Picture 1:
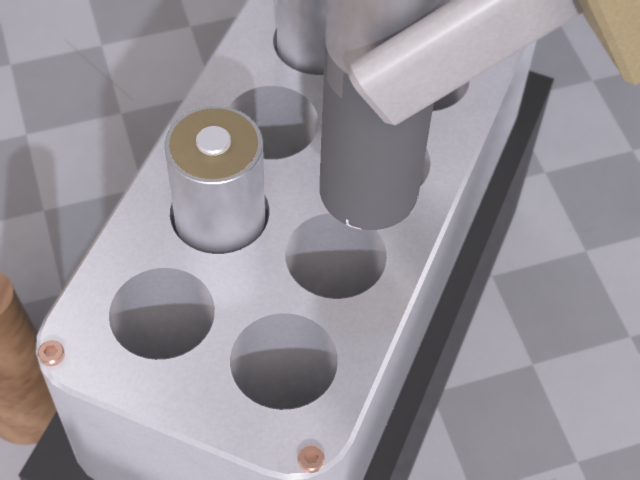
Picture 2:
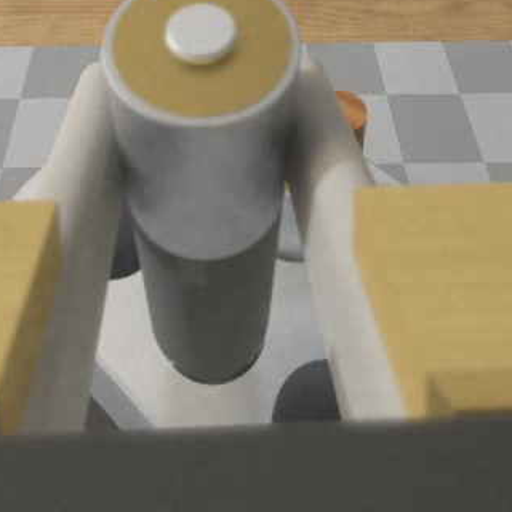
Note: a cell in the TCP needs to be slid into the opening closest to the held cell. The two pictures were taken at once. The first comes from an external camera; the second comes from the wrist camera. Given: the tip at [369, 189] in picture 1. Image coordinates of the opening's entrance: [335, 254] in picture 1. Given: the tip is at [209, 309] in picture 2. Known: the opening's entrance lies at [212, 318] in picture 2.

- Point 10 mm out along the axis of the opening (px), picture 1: [337, 226]
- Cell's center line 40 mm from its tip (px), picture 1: [384, 39]
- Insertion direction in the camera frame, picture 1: [-0.02, 0.54, 0.84]
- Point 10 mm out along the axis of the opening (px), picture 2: [212, 296]
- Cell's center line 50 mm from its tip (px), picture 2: [204, 128]
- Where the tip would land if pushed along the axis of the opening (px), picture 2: [211, 353]
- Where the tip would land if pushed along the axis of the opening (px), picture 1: [362, 249]
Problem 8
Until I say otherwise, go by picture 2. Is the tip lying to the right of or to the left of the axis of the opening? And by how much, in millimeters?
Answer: Left, 0.4 mm
